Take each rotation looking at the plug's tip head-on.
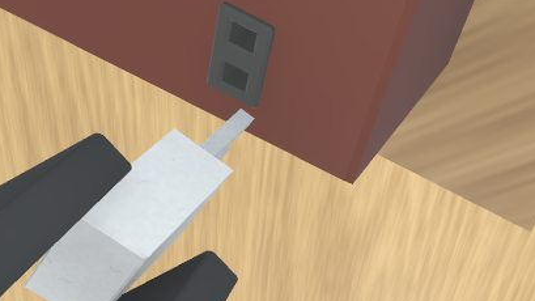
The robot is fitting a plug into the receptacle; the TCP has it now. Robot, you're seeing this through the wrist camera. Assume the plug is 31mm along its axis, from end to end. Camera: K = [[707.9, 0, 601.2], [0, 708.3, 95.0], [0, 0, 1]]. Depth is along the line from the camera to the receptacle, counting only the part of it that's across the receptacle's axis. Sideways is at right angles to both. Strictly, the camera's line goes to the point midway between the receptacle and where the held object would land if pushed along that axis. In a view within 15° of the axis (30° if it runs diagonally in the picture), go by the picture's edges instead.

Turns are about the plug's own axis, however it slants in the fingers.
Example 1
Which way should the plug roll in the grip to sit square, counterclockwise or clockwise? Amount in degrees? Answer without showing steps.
Counterclockwise, 20°
